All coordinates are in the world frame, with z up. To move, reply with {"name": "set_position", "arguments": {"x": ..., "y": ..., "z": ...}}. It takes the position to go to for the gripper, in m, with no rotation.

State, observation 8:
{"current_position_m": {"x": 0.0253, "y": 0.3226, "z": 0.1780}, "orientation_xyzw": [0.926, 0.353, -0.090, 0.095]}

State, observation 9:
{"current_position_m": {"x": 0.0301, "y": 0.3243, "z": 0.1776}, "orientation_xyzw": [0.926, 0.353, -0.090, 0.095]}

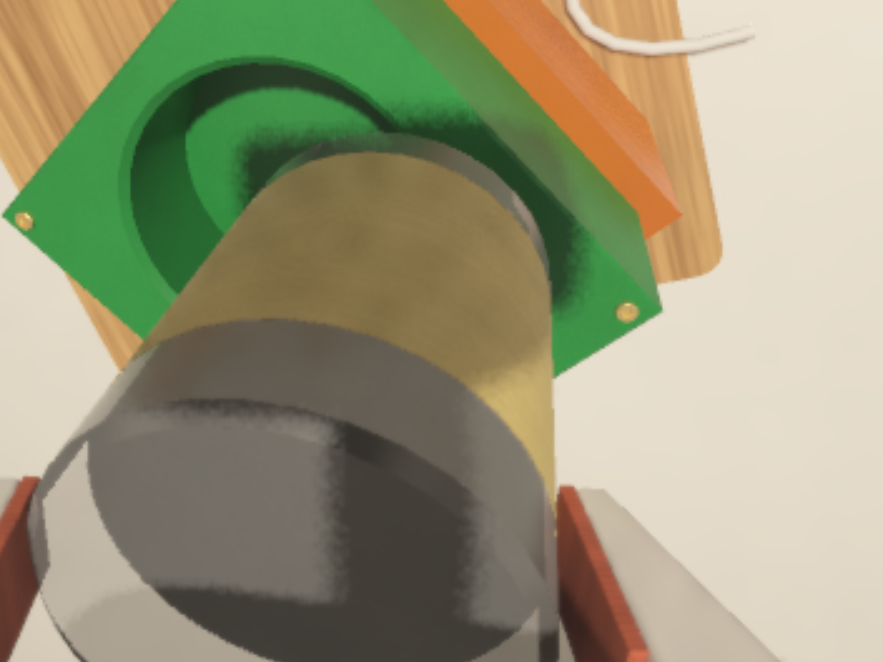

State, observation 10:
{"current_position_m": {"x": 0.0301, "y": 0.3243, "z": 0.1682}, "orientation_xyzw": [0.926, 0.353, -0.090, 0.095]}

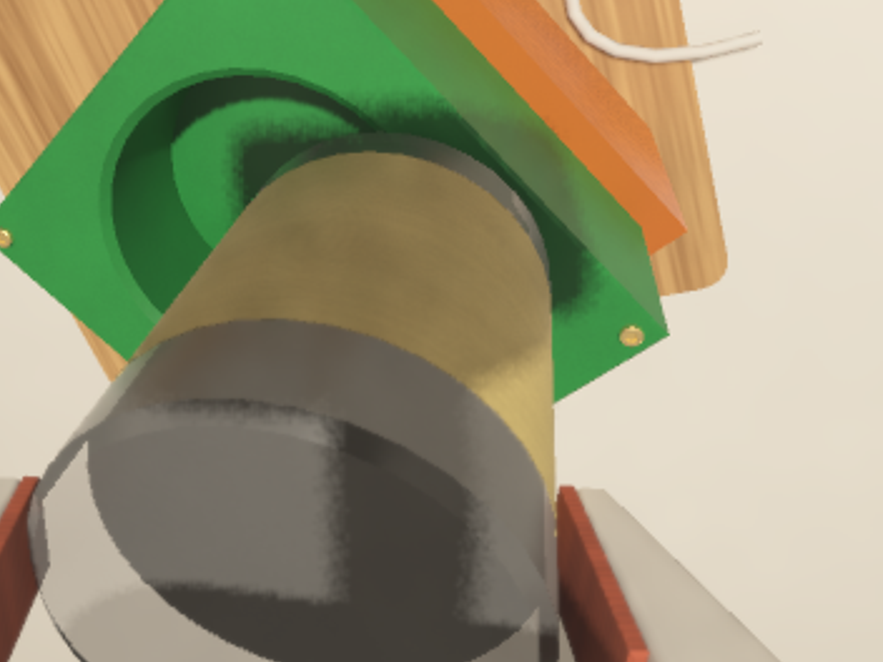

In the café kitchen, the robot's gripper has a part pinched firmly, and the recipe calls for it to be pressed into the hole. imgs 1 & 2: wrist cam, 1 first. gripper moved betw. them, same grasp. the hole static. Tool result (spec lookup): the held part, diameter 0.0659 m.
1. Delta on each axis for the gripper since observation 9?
{"x": 0.0000, "y": 0.0000, "z": -0.0094}
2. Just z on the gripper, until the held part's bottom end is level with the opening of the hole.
{"name": "set_position", "arguments": {"x": 0.0301, "y": 0.3243, "z": 0.1663}}
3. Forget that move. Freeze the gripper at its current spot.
{"name": "set_position", "arguments": {"x": 0.0301, "y": 0.3243, "z": 0.1682}}
